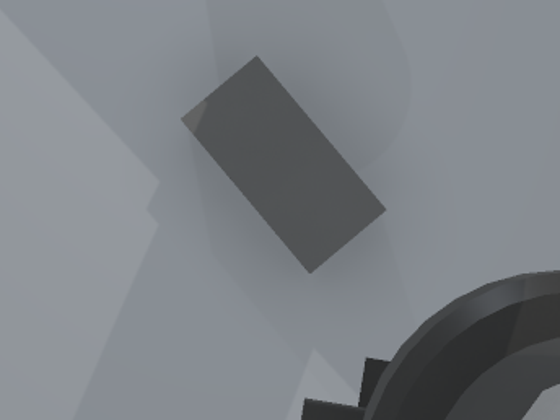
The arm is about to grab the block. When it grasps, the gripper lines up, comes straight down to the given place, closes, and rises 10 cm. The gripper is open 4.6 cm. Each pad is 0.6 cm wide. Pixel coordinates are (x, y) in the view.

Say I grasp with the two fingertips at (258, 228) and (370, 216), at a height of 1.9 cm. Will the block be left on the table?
Yes.
